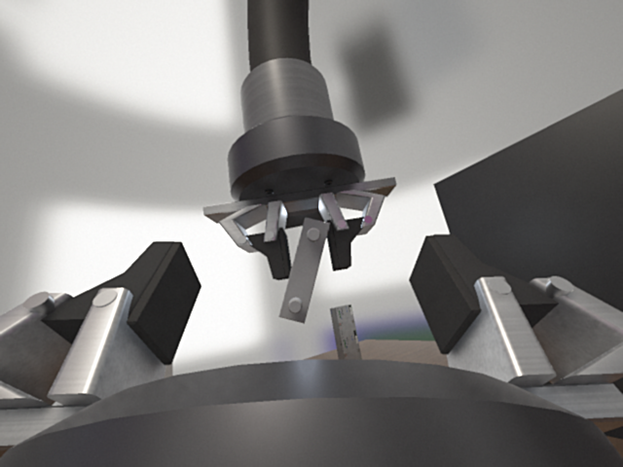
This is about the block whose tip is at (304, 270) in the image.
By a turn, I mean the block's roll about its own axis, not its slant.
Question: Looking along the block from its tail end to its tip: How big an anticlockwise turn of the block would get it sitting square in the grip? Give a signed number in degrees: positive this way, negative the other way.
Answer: -24

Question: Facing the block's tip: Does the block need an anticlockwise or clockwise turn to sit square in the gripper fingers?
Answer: anticlockwise

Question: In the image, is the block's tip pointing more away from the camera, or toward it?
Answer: toward
